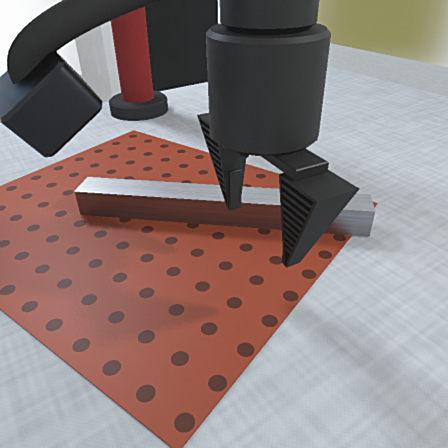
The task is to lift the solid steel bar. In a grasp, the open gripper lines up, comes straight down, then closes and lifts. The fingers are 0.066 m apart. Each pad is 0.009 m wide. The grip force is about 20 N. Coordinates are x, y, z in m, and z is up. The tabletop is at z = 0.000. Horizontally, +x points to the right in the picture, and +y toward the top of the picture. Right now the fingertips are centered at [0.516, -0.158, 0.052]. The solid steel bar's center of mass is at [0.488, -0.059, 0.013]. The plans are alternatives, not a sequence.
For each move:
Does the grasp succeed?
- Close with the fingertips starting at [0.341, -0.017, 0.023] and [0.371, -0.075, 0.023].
No.
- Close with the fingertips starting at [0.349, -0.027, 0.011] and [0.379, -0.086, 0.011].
No.
